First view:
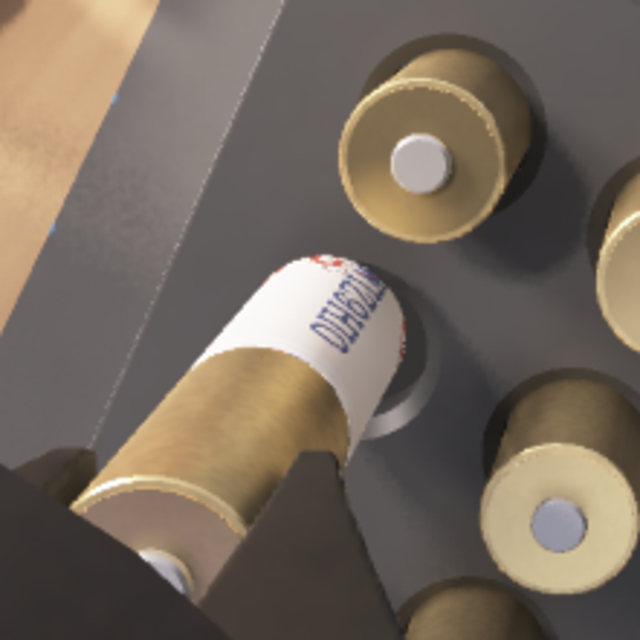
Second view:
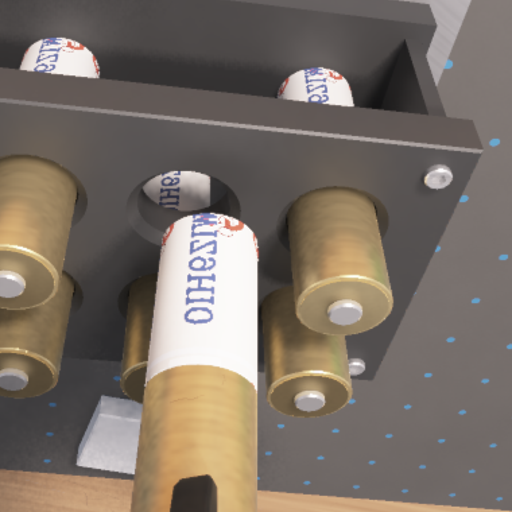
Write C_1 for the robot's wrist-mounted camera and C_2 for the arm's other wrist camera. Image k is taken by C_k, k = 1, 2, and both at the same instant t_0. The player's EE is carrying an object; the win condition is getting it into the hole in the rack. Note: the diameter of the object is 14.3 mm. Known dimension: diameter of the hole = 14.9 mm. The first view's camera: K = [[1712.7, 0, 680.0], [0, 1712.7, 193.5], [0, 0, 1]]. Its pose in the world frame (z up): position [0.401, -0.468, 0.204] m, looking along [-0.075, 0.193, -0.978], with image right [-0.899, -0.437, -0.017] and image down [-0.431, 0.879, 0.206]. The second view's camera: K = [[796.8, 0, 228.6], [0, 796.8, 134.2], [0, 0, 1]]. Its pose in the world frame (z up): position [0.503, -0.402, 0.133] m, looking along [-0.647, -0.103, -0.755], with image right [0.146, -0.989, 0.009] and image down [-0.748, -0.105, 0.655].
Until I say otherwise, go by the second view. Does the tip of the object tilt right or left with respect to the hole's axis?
Right

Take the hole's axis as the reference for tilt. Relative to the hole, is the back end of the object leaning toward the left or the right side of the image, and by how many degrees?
Toward the left side, 2 degrees

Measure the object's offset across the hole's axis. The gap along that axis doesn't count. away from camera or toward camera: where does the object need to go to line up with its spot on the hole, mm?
away from camera, 1.5 mm

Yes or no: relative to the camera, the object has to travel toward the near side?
No
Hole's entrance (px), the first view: (348,351)
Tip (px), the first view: (328,330)
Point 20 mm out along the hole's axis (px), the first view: (299,421)
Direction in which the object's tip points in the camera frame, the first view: [0.02, -0.24, 0.97]
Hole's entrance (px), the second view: (183,211)
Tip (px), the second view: (209,244)
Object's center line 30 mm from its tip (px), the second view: (198,433)
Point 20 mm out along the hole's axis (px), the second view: (178,316)
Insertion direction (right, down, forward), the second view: [-0.01, -0.66, 0.76]
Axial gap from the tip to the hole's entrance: 7.9 mm
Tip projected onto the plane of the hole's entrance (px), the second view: (210,206)
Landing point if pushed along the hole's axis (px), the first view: (346,307)
